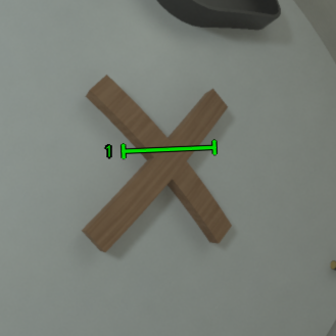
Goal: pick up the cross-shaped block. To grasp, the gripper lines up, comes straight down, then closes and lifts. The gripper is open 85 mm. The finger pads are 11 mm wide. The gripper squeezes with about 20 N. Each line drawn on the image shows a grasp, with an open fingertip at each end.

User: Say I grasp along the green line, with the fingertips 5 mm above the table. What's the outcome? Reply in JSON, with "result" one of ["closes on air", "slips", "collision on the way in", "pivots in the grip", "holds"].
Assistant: {"result": "holds"}
